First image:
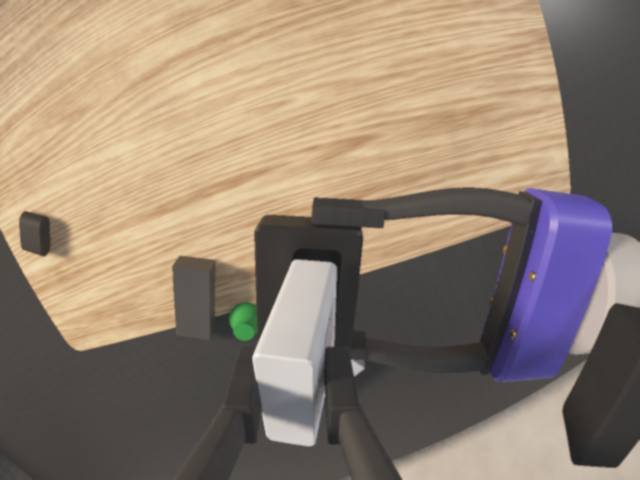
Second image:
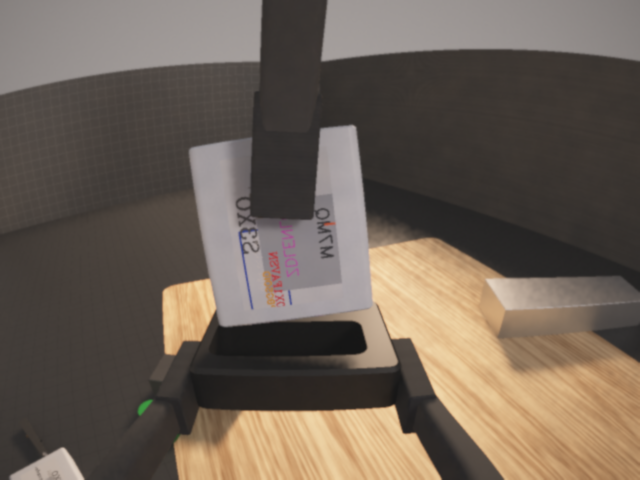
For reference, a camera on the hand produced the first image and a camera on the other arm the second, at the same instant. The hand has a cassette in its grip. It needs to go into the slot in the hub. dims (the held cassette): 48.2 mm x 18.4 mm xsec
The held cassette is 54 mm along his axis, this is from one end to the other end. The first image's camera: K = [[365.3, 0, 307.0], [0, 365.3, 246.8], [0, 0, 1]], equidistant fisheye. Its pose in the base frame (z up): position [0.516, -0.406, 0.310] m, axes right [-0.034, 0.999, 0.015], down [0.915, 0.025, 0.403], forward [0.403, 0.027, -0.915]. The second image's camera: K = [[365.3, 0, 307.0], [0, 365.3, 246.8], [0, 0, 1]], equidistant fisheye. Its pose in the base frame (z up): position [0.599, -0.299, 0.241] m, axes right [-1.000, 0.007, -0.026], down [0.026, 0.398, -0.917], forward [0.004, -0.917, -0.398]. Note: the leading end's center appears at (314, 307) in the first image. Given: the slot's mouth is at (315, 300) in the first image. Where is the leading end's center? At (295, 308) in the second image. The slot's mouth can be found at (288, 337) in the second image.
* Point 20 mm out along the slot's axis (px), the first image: (312, 324)
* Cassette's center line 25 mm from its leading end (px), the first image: (303, 347)
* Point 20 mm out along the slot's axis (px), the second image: (285, 283)
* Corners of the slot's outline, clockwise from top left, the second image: (219, 321), (360, 319), (369, 354), (205, 355)
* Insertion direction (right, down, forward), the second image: [0.02, 0.95, 0.31]
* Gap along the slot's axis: 11.2 mm
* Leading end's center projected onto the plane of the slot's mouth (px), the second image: (296, 337)
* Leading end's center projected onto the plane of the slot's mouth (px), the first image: (315, 294)
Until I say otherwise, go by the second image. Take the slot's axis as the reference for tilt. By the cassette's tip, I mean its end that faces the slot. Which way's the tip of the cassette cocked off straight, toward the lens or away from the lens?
Toward
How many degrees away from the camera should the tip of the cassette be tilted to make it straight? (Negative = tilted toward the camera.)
6°
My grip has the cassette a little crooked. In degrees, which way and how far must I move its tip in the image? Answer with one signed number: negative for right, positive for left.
6°
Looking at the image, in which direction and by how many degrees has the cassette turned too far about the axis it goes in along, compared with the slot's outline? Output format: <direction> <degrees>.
counterclockwise 2
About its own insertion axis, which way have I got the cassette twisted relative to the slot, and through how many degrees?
Counterclockwise, through 2 degrees.
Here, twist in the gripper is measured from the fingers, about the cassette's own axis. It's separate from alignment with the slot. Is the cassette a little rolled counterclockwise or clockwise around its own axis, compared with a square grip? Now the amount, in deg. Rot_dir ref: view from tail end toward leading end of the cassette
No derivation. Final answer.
1 degree counterclockwise
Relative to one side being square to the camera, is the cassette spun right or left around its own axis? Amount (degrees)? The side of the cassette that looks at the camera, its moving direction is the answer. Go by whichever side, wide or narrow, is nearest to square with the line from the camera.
3 degrees left
